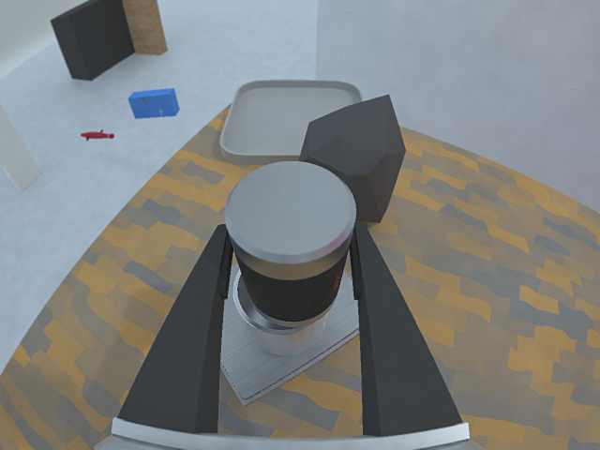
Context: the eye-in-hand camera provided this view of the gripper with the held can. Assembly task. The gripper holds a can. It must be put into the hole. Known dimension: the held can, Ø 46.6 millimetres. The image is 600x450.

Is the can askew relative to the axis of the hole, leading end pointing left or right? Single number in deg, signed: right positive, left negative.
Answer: 0

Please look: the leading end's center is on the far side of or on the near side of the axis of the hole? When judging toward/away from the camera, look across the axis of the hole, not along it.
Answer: Near side

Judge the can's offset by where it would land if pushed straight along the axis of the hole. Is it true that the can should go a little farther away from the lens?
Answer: Yes
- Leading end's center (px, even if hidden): (293, 285)
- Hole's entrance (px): (282, 286)
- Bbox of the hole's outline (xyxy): [237, 248, 327, 329]
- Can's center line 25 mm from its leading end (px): (292, 261)
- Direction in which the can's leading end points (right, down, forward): [0.00, 0.60, 0.80]
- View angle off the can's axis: 26°
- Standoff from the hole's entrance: 2 mm
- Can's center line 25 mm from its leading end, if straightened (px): (292, 261)
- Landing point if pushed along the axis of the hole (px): (293, 287)
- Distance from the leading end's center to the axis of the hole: 6 mm
